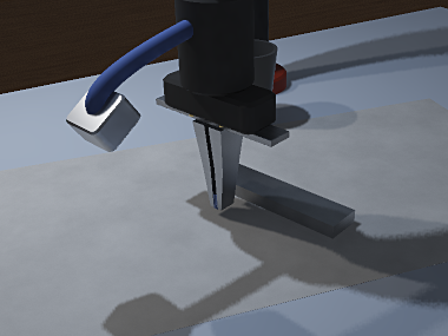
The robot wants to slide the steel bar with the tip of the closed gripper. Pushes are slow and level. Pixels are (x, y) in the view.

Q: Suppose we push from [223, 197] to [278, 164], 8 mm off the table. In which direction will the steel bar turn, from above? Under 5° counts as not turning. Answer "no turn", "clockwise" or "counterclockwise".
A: clockwise

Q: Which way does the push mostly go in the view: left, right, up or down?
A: right
